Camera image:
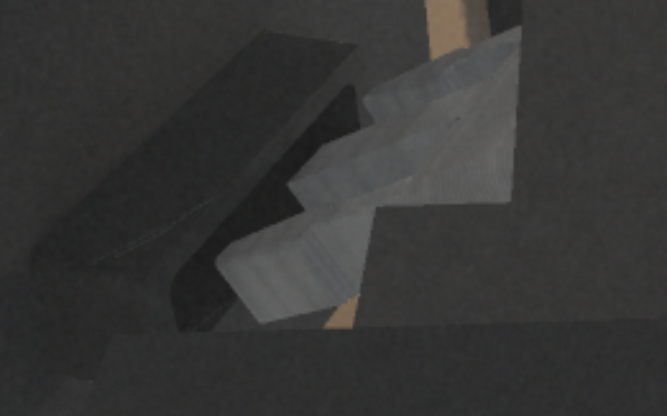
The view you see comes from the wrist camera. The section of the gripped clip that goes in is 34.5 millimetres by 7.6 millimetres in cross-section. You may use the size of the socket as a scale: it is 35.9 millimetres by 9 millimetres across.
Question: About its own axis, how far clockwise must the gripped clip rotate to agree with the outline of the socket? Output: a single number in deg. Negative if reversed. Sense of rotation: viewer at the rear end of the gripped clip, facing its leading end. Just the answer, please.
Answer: 1

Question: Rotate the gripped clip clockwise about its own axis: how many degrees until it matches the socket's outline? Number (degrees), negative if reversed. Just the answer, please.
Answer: 1
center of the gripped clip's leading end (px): (323, 196)
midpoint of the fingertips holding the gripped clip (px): (600, 77)
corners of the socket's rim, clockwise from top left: (353, 76), (362, 147), (184, 362), (167, 283)

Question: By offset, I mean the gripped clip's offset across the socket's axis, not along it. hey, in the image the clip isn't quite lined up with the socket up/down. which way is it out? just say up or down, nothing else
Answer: up

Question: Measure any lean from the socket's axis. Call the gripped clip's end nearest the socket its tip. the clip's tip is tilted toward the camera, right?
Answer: no

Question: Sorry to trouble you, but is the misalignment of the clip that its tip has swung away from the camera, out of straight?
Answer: Yes
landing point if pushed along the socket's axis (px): (291, 190)
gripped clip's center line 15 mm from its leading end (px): (432, 155)

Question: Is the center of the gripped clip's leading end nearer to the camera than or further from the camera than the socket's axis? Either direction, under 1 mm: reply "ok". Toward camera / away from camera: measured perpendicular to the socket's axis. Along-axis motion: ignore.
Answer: further

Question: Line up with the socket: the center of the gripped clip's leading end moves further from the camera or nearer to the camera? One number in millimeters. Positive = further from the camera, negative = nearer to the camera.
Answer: -2.5

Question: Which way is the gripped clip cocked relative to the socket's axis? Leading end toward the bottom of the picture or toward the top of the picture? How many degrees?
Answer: 21 deg down
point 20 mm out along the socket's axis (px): (465, 242)
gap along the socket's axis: 3.5 mm
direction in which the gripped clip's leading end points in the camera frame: [-0.78, 0.30, 0.56]
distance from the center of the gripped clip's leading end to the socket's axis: 3.1 mm
